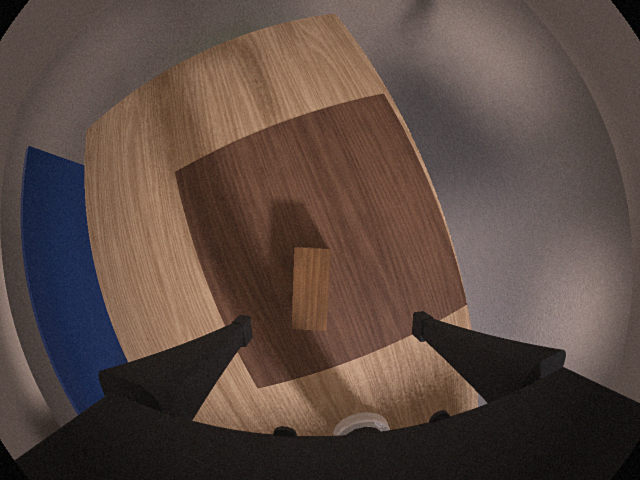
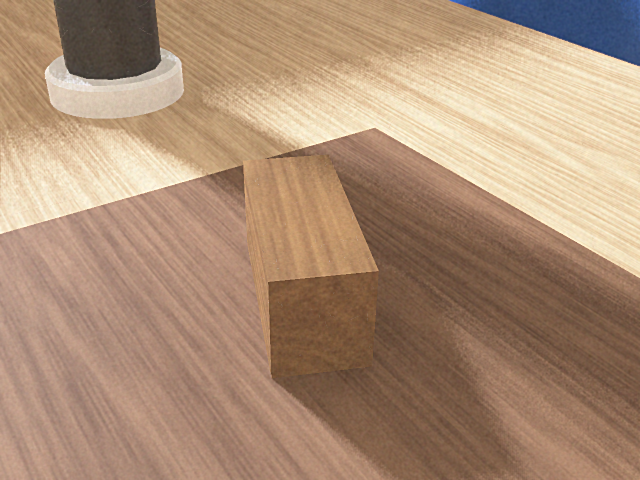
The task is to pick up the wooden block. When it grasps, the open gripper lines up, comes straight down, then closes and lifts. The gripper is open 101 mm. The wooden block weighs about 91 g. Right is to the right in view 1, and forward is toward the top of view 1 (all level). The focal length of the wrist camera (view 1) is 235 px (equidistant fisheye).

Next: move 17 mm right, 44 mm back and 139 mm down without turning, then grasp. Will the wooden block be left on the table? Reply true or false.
true
